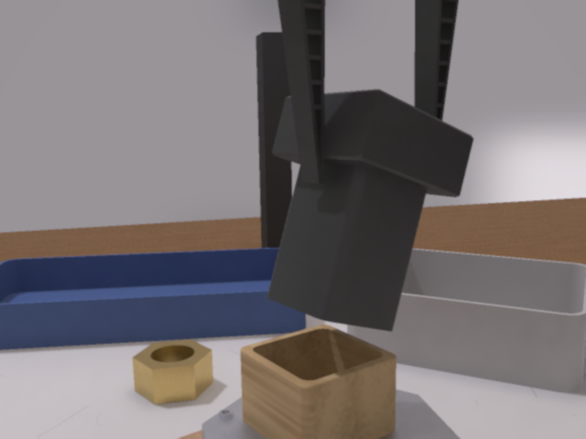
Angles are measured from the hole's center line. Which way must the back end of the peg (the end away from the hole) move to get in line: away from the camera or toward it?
Toward it

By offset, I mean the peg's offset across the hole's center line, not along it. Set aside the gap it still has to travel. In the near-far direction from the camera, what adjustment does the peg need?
Move it nearer the camera.

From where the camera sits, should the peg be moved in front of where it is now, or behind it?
in front

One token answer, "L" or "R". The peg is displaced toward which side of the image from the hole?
R

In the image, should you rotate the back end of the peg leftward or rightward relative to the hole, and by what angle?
Leftward, 14.4°

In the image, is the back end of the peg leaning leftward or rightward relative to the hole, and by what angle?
Rightward, 14.4°

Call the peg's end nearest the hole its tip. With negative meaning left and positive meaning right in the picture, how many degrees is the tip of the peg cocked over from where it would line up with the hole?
-14.4°
